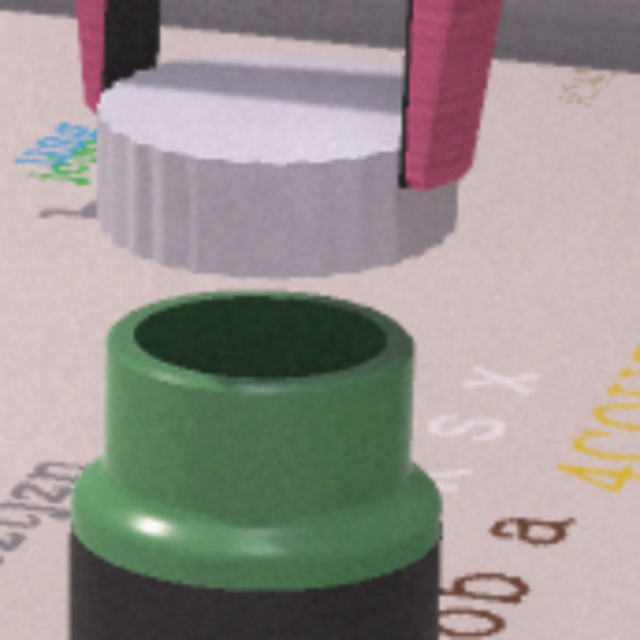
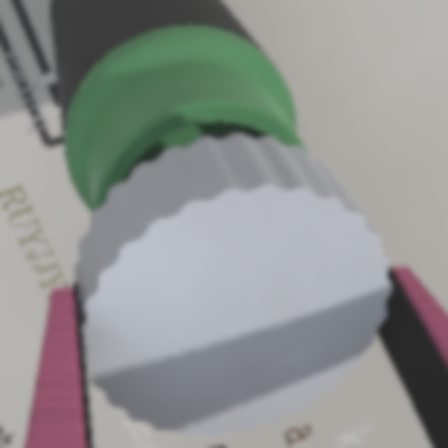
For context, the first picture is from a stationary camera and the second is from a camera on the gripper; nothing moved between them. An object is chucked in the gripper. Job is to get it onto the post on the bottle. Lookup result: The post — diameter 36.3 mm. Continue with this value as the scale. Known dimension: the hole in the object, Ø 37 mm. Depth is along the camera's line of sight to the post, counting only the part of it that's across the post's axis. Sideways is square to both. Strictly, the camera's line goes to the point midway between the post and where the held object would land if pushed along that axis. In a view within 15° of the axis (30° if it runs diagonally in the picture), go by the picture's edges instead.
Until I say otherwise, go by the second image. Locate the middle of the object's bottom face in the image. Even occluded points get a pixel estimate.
(219, 266)
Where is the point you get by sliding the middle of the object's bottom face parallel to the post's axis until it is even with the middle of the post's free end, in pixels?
(199, 210)
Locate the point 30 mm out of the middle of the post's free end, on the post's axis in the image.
(255, 331)
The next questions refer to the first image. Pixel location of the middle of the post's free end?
(260, 336)
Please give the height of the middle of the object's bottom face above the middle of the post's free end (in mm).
14.7 mm
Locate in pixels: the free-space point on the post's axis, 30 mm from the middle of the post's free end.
(266, 92)
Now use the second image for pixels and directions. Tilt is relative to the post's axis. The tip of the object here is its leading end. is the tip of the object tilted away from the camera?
yes
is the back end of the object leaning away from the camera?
no
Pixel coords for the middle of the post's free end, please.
(207, 204)
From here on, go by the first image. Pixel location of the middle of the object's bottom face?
(277, 217)
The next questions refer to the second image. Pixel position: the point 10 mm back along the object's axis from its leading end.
(235, 308)
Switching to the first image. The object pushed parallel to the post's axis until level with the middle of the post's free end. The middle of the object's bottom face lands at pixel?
(275, 336)
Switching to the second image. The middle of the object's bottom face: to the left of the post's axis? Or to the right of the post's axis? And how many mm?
Left, 1.6 mm
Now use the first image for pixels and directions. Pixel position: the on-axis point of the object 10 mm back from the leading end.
(277, 136)
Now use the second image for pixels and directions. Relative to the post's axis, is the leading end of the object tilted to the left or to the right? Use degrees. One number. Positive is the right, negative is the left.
-1
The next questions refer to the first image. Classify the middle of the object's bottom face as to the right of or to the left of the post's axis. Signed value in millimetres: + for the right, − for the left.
1.7
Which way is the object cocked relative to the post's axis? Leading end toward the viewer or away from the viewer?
Away
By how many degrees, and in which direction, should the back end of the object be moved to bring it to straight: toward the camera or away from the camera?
2°, away from the camera
